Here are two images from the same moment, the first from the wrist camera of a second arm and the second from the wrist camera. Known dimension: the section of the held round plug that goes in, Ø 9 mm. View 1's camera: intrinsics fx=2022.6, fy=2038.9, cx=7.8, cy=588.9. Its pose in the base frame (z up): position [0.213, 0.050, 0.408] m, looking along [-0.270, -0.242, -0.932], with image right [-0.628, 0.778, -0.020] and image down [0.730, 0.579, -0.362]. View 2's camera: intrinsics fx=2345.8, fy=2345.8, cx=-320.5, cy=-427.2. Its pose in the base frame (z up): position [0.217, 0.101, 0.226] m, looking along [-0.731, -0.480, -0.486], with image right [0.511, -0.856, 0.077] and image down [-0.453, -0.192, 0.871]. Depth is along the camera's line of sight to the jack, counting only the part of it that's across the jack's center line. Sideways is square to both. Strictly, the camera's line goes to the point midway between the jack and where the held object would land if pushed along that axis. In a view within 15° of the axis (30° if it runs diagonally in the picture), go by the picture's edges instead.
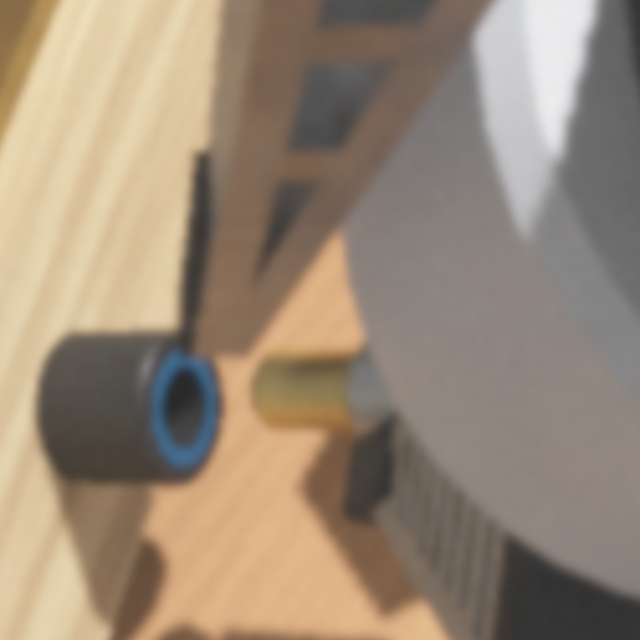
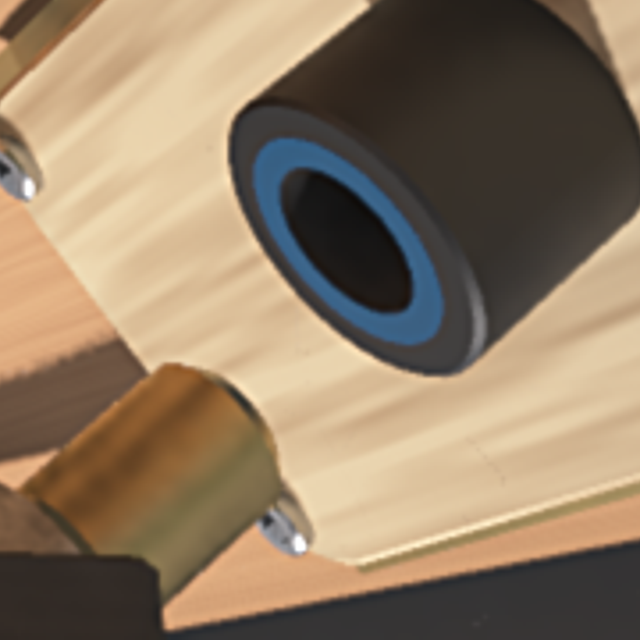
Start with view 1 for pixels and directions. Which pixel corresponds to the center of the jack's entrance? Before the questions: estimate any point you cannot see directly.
[184, 408]
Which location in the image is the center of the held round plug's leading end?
[264, 389]
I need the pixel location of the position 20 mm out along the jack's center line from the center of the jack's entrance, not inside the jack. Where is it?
[338, 409]
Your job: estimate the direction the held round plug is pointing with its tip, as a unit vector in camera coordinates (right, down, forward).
[-0.78, -0.06, 0.62]
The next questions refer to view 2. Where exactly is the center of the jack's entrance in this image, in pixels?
[345, 240]
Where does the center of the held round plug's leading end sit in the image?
[233, 419]
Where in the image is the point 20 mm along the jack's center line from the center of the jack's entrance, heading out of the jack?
[94, 453]
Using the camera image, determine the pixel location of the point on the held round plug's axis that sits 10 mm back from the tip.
[103, 534]
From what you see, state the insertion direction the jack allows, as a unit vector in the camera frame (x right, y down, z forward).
[0.79, -0.44, 0.44]
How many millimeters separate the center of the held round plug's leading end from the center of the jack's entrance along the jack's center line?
12.1 mm
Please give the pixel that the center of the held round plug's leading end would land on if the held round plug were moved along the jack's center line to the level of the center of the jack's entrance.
[380, 291]
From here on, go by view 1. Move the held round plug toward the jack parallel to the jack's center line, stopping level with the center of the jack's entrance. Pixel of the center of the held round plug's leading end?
[172, 389]
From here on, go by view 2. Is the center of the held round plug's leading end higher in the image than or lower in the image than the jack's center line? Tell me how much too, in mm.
Lower, 3.2 mm
